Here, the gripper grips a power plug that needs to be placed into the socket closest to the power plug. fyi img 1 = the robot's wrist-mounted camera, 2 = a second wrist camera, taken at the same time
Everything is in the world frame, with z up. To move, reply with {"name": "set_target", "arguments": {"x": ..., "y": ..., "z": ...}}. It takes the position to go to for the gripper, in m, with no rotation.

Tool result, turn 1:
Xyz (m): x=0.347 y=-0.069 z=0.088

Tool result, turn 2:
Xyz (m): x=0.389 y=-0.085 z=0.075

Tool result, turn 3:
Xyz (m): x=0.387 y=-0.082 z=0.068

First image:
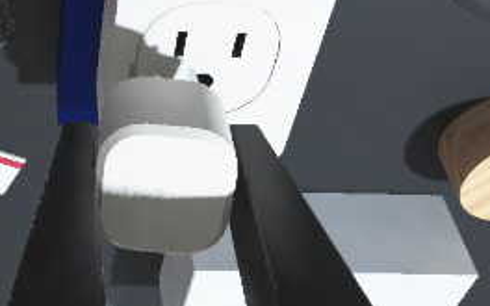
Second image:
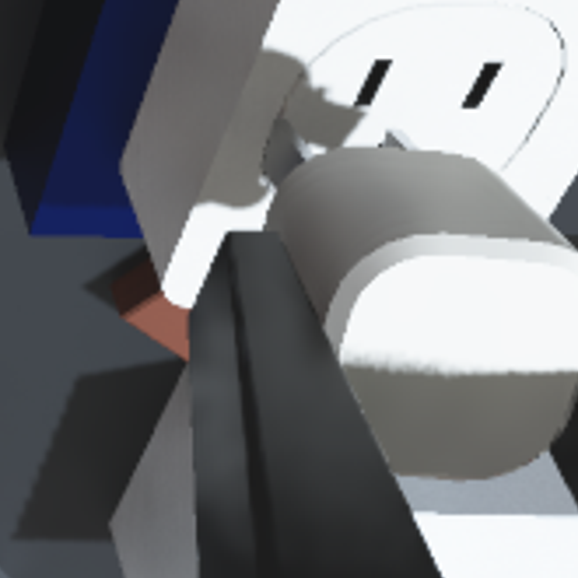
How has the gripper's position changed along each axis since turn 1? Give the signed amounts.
x=0.040 y=-0.013 z=-0.020

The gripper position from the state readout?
x=0.387 y=-0.082 z=0.068

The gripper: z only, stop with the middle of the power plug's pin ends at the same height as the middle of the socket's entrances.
{"name": "set_target", "arguments": {"x": 0.387, "y": -0.082, "z": 0.063}}

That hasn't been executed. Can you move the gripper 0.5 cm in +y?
{"name": "set_target", "arguments": {"x": 0.387, "y": -0.077, "z": 0.068}}
